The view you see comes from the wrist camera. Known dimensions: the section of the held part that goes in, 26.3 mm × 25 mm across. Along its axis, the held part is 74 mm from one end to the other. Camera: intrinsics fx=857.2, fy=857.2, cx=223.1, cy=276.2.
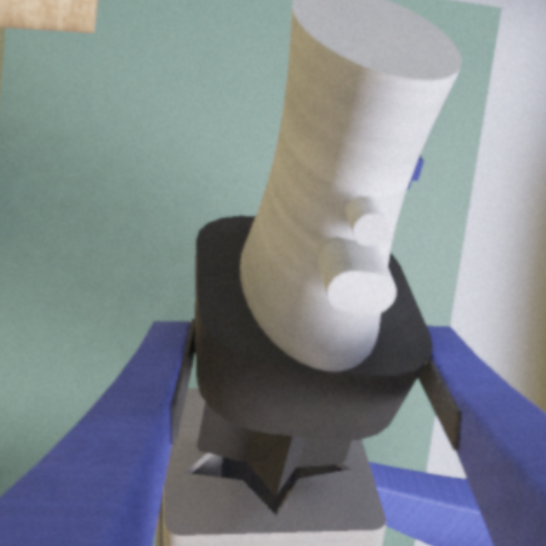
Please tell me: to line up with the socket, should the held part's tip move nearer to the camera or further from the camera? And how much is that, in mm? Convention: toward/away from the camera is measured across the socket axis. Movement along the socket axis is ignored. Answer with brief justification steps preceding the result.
Tip at (268, 441), socket at (265, 452)
Gap along the axis ≈ 4.4 mm
Pushed straight in, it lands at (266, 460)
Its miss has a component of 7.9 px nearer to the camera
Scale that way ≈ 3.77 px/mm
Offset = 7.9 / 3.77 = 2.1 mm
Answer: Further, 2.1 mm

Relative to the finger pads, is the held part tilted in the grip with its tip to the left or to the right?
Left

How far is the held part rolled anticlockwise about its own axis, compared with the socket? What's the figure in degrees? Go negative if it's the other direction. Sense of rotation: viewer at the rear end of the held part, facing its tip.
-2

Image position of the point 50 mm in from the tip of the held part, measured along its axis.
(331, 189)

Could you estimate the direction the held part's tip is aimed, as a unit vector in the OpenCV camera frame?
[-0.16, 0.85, 0.51]

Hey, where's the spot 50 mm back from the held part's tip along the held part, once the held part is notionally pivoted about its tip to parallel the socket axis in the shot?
(290, 184)

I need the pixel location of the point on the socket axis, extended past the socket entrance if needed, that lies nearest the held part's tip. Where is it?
(266, 433)

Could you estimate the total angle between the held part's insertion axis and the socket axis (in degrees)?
7°
